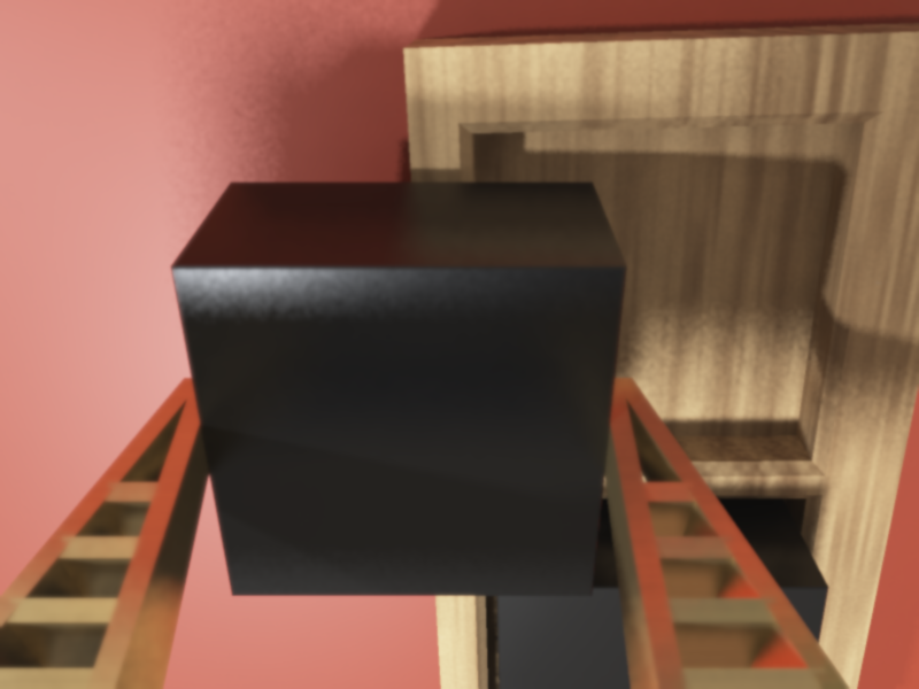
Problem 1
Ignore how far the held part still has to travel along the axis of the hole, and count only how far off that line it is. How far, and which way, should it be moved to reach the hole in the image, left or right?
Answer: 41.0 mm right
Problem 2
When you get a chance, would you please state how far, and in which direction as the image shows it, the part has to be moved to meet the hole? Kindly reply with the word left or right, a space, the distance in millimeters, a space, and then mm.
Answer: right 41.0 mm
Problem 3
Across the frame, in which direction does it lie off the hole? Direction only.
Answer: left
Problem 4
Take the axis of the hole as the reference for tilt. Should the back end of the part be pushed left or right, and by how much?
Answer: Left, 2°
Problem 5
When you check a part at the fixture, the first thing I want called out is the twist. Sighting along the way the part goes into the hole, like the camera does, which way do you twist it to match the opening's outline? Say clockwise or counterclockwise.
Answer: counterclockwise
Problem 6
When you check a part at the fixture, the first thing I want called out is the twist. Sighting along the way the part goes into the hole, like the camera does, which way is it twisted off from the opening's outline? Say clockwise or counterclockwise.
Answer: clockwise
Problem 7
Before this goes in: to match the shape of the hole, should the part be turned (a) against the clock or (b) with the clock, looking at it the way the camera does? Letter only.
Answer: a
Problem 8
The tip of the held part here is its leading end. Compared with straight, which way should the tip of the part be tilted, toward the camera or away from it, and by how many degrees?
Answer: Away from the camera, 6°
